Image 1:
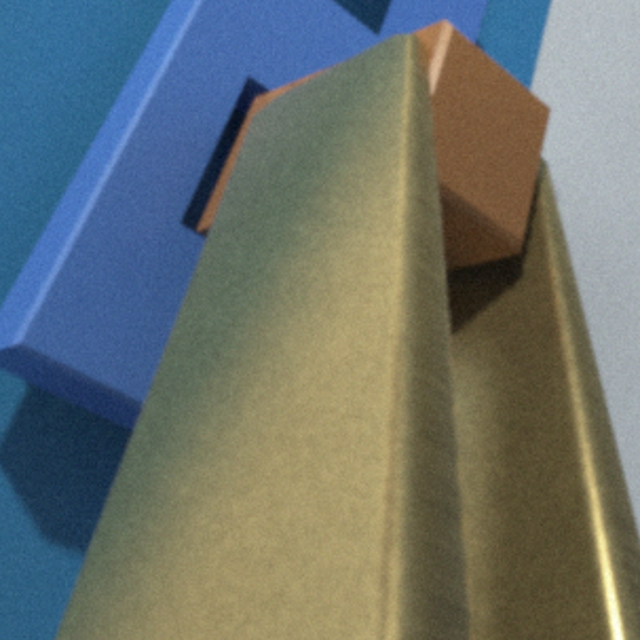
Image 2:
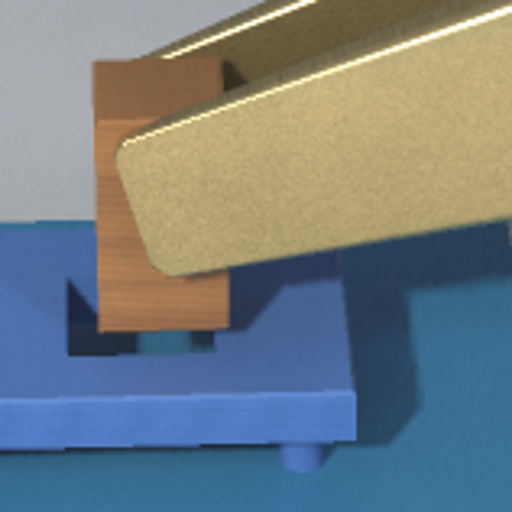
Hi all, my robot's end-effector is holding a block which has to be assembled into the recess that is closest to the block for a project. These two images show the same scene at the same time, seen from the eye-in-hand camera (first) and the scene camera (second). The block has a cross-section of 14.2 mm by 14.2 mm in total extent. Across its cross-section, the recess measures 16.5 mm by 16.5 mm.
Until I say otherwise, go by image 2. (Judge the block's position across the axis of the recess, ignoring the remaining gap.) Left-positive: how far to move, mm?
2 mm
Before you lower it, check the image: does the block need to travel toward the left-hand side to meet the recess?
Yes
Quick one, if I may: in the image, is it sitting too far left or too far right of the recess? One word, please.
right
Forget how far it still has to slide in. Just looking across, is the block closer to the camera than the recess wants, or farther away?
closer
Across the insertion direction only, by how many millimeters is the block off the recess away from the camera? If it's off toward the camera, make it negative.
-1 mm
